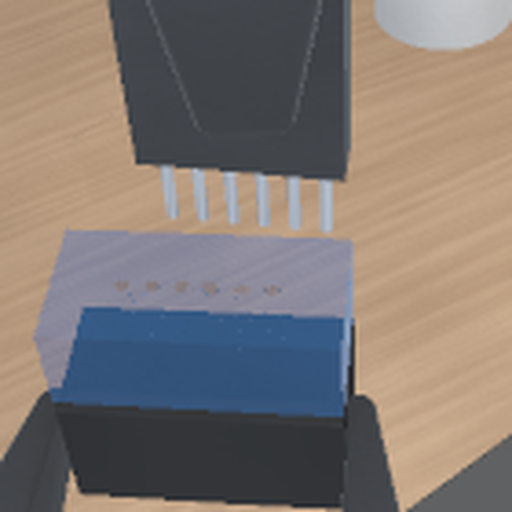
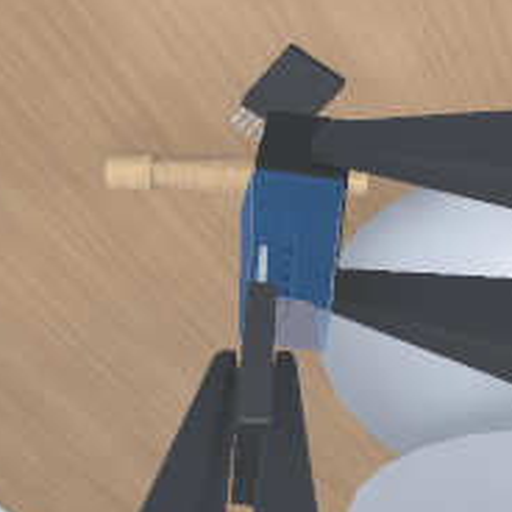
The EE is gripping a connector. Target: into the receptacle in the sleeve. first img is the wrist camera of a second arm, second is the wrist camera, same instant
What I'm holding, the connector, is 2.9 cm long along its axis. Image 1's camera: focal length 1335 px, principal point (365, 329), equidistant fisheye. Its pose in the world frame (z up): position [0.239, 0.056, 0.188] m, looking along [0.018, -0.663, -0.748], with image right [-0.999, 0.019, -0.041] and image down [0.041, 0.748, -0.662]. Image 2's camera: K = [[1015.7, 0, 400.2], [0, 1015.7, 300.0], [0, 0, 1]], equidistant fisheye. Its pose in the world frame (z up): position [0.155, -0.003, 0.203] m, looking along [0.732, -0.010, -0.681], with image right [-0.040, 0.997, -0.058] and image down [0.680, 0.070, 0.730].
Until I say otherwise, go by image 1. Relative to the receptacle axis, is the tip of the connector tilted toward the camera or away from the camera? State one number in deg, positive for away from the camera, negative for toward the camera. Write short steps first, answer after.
Tip at (249, 220)
10 mm back along its center line: (241, 136)
If it were straight, that would be at (240, 126)
The difference has a component of 9.7 px toward the camera
At about 8.35 px/mm, that's 9.7 / 8.35 = 1.2 mm
Its rear end leans asin(1.2 / 10) = 7° that way, so its tip points away from the camera
=> 7
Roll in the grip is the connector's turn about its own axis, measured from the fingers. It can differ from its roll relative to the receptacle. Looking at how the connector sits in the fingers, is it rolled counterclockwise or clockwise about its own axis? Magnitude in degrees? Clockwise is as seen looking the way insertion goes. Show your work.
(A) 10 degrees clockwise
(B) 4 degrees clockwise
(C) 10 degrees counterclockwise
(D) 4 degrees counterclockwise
Across its tip, its midline runs from (169, 213) to (330, 228)
Square in the fingers, that would run from (167, 224) to (331, 217)
So it's rolled about 10° clockwise
=> A
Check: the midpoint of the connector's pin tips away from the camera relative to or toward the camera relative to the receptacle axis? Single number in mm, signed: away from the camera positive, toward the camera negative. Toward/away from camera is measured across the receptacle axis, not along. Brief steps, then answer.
Image 1: tip at (249, 220), receptacle at (195, 286)
Image 2: tip at (259, 285), receptacle at (285, 285)
Let g be the gap along the axis, d the offset away from image 1's camera, and s the offset to the right in image 1
s ≈ 5.0 mm
In image 1 it looks 4.7 mm out along the axis: 0.7 g + 0.72 d - 0.02 s = 4.7
In image 2 it looks -3.3 mm across the axis (right is positive): -0.95 d - 0.31 s = -3.3
Solving: g = 5.0 mm, d = 1.8 mm
=> 1.8
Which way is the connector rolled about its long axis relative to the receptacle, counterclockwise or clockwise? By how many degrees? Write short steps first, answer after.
Across its tip, its midline runs from (169, 213) to (330, 228)
Matched to the receptacle, that would run from (168, 217) to (331, 225)
So it's rolled about 3° clockwise
=> Clockwise, 3 degrees
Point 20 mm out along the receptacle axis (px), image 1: (170, 97)
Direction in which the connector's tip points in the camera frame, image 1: [-0.01, 0.57, 0.82]
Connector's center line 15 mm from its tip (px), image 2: (254, 371)
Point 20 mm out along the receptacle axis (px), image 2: (262, 398)
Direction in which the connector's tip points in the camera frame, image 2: [-0.06, -0.70, 0.71]
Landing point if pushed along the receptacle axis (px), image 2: (265, 258)
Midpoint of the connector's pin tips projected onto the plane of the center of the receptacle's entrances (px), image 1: (253, 264)
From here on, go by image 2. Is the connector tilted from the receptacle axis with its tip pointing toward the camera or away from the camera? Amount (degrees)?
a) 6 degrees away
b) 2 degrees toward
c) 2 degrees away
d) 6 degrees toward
c
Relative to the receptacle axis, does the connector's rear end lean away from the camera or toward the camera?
Toward
